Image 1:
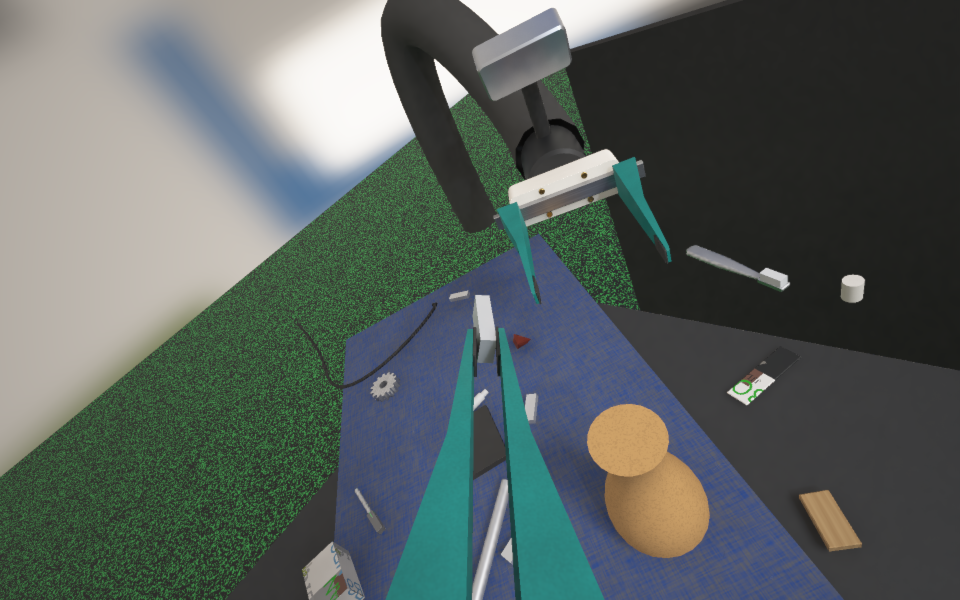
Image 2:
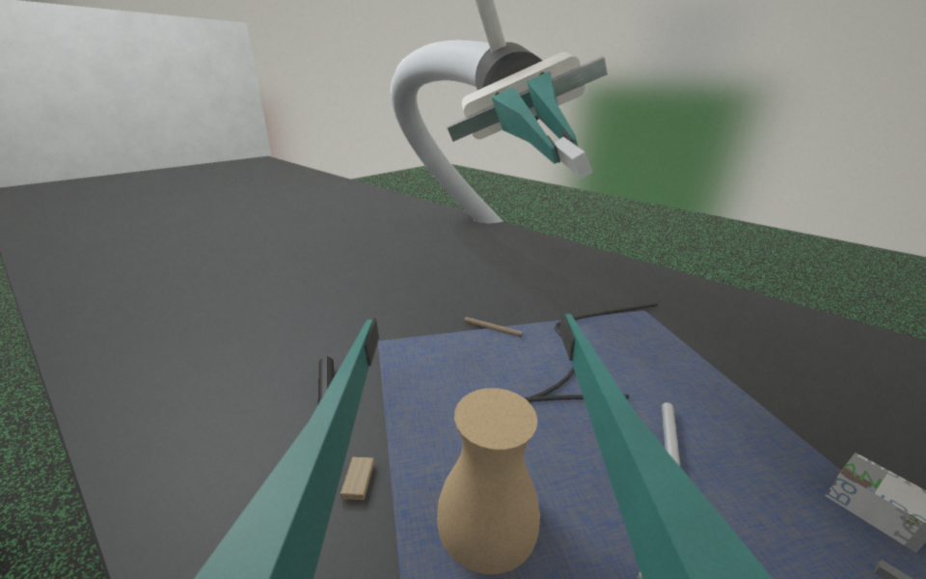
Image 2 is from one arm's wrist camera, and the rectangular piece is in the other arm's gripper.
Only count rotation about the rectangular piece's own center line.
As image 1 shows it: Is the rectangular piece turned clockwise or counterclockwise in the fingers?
Clockwise
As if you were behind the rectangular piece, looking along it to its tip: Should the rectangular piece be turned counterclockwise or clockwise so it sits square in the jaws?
Counterclockwise
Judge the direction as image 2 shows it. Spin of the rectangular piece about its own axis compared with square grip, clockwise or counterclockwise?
Counterclockwise
